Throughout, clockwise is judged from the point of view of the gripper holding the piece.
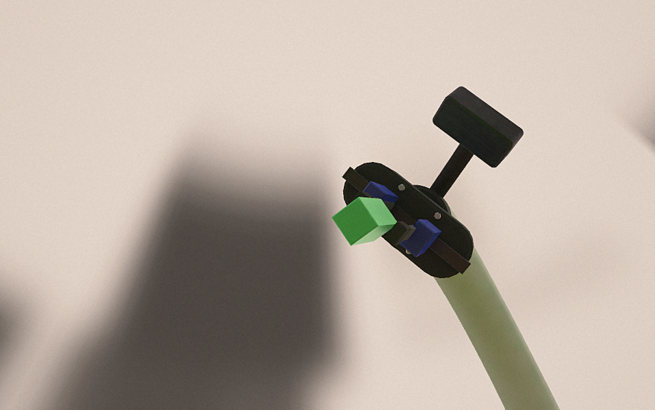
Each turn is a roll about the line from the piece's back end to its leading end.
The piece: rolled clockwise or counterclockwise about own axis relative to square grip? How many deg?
16 deg counterclockwise
